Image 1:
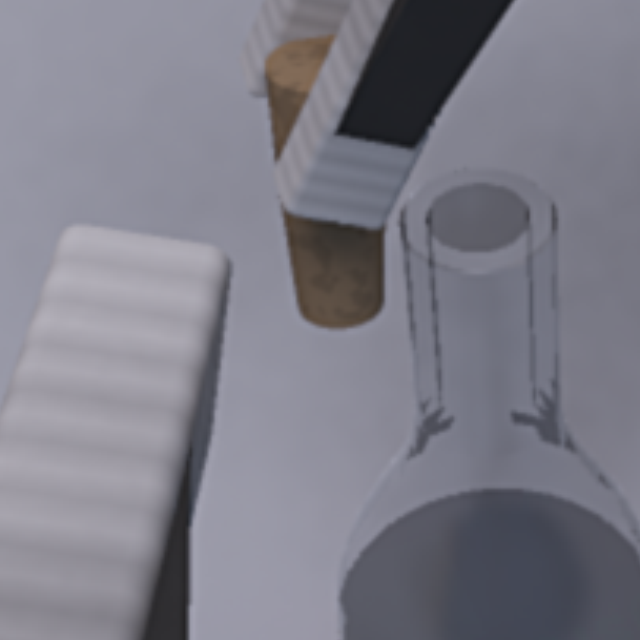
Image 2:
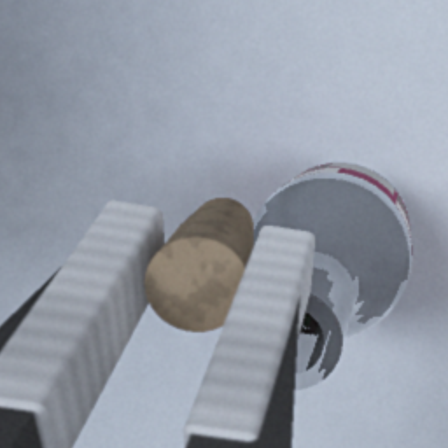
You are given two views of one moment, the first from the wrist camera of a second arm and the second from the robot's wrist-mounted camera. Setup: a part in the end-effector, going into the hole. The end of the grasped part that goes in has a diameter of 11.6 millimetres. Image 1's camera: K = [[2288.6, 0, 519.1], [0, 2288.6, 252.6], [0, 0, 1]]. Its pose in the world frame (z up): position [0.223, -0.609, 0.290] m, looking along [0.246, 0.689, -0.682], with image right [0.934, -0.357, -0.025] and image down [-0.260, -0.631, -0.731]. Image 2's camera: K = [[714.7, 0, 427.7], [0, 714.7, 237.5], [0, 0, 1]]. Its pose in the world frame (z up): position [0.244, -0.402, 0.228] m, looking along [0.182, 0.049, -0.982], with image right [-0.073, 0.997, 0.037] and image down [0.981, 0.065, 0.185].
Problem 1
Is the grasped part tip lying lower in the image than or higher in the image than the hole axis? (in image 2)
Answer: higher

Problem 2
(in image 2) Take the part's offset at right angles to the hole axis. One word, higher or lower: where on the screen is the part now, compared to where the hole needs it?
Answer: higher

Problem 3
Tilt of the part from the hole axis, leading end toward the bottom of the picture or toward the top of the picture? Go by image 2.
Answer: up

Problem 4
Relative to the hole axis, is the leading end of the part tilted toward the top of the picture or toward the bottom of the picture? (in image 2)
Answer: up

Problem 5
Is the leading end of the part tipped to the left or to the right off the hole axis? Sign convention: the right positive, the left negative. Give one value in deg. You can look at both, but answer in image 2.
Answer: -8

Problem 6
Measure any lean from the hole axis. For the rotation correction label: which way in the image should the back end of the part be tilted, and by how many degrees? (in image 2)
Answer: Left, 8°
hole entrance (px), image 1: [478, 217]
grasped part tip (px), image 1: [341, 303]
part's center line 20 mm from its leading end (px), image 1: [329, 150]
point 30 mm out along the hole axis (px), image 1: [467, 12]
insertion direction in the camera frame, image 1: [0.02, 0.73, 0.68]
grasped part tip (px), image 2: [223, 226]
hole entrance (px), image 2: [288, 341]
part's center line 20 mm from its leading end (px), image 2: [208, 260]
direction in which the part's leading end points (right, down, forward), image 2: [-0.17, -0.25, 0.95]
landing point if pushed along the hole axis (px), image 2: [228, 223]
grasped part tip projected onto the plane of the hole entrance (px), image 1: [343, 323]
